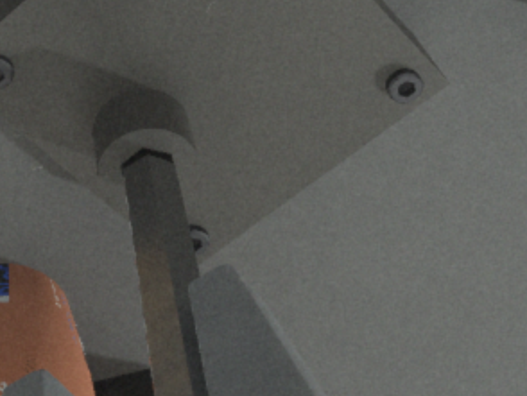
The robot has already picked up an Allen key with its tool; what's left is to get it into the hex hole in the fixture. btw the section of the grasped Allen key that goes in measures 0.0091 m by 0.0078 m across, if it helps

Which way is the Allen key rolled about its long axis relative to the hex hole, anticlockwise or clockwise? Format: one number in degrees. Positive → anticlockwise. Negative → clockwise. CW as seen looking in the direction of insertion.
-7
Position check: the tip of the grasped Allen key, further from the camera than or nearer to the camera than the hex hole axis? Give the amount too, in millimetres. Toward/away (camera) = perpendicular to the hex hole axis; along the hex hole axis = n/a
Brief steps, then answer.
Tip at (149, 176), hex hole at (148, 171)
Gap along the axis ≈ 1.3 mm
Pushed straight in, it lands at (148, 171)
Its miss has a component of 0.2 px nearer to the camera
Scale that way ≈ 5.29 px/mm
Offset = 0.2 / 5.29 = 0.0 mm
Answer: 0.0 mm
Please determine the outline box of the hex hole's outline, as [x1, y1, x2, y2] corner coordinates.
[120, 148, 176, 194]
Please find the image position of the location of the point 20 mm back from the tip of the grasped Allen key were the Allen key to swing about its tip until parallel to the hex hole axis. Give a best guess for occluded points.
(166, 270)
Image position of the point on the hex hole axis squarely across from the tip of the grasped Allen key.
(149, 176)
